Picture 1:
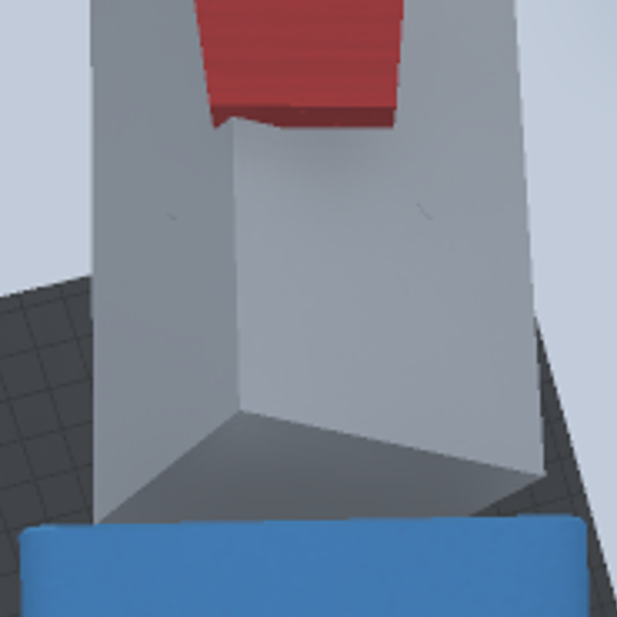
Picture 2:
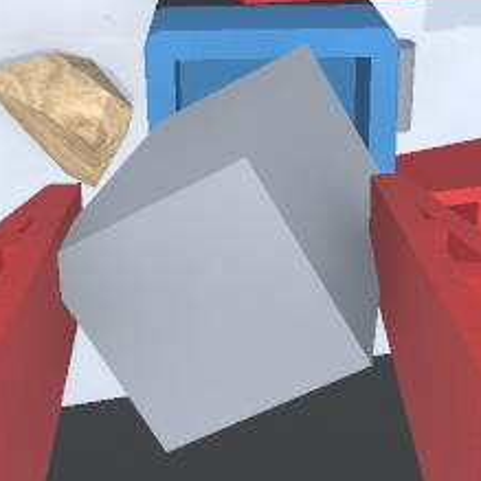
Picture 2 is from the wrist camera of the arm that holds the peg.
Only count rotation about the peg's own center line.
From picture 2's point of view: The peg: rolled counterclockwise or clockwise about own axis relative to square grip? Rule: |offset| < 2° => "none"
counterclockwise
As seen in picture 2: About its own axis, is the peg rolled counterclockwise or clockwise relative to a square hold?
counterclockwise
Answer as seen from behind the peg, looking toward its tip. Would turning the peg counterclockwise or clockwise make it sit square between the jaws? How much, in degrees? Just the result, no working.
clockwise, 30°
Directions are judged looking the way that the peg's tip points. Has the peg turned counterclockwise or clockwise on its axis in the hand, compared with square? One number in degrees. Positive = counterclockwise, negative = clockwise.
30
